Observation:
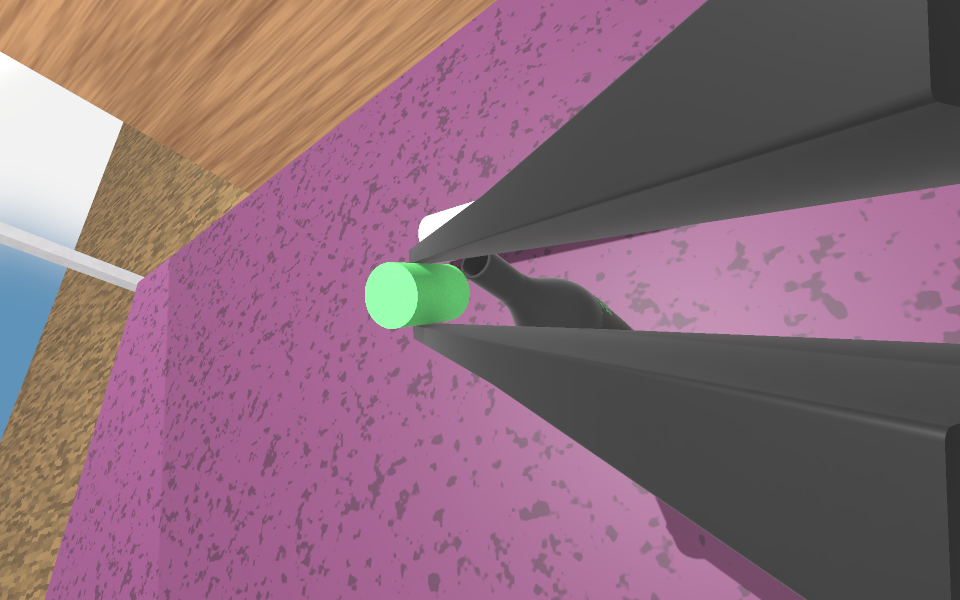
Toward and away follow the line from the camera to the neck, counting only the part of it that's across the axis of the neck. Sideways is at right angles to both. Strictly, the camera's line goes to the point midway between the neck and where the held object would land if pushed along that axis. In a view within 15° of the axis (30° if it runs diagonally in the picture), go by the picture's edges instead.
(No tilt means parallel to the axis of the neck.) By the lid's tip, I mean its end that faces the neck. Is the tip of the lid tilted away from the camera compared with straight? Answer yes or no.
yes

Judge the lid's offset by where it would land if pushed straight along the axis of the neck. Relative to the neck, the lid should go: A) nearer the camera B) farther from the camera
B

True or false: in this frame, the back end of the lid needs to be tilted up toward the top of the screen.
True

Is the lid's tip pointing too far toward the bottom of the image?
No

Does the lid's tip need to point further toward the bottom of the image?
Yes

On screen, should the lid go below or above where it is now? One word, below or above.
above
